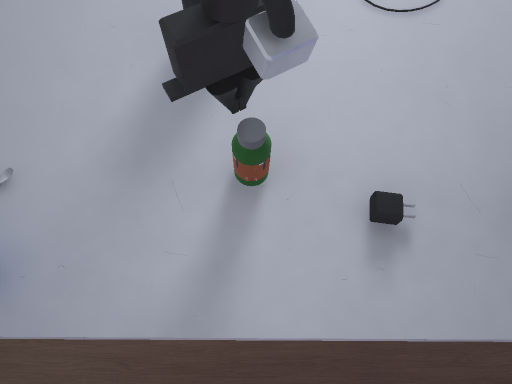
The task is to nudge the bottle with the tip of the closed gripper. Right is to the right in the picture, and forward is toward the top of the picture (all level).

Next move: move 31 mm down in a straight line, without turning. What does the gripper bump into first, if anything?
Nothing
